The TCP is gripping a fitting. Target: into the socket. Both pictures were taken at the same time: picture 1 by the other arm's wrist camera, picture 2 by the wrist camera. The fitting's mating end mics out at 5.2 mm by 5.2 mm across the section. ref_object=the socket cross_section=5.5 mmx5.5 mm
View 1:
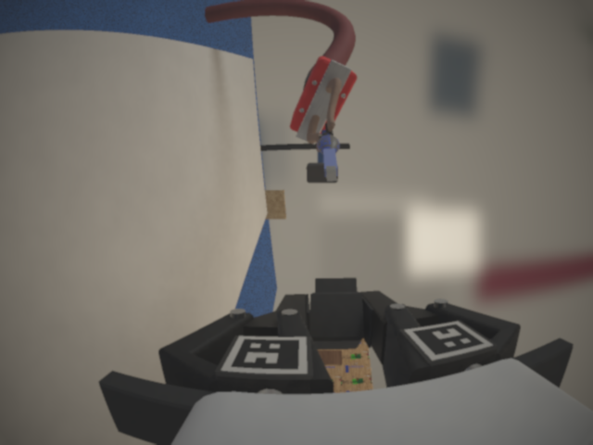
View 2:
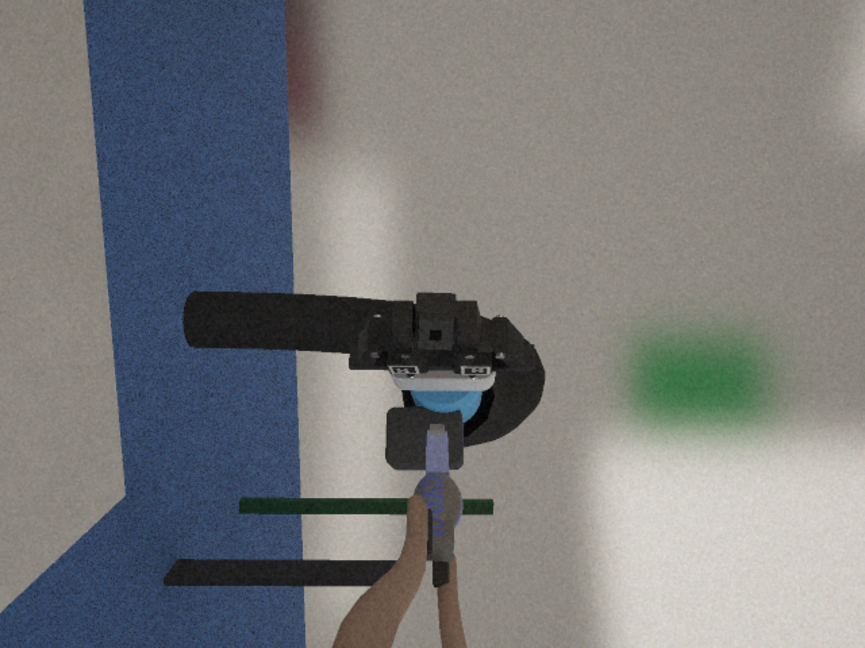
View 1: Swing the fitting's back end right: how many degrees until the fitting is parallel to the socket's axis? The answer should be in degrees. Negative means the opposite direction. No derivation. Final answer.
1
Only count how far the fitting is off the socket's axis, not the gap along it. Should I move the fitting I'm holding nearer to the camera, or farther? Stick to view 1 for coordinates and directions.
I should move it farther.
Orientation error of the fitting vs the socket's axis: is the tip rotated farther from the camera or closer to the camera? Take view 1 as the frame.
Closer
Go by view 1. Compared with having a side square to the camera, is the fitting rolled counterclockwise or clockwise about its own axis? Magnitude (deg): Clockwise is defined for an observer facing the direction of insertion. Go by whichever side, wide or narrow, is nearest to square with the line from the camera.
Hard to tell from this view: somewhere between 16° clockwise and 28° counterclockwise. A closer look or another angle would help.
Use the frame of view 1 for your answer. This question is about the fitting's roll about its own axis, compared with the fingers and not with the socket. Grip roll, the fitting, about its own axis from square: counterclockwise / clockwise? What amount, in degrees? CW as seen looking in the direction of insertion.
Can't tell exactly from this view: probably between 41° clockwise and 9° clockwise. A closer look or another angle would help.
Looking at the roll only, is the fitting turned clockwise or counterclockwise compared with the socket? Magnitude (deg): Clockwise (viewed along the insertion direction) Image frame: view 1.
Hard to tell from this view: somewhere between 30° clockwise and 3° counterclockwise. I'd look again from closer, or from another side.
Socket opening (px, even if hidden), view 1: (335, 286)
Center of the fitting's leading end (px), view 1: (331, 177)
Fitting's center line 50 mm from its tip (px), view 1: (328, 141)
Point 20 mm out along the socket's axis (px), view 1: (334, 244)
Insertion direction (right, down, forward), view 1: [-0.06, 0.79, -0.61]
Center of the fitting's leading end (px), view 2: (436, 430)
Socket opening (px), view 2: (435, 335)
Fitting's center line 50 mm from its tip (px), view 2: (437, 514)
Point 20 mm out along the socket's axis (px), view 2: (436, 360)
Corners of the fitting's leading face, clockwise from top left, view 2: (429, 423), (444, 424), (443, 436), (429, 435)
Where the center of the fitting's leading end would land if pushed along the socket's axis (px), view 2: (435, 338)
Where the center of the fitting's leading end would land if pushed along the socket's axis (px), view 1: (335, 284)
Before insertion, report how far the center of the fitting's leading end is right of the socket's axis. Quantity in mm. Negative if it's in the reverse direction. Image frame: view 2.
-0.1
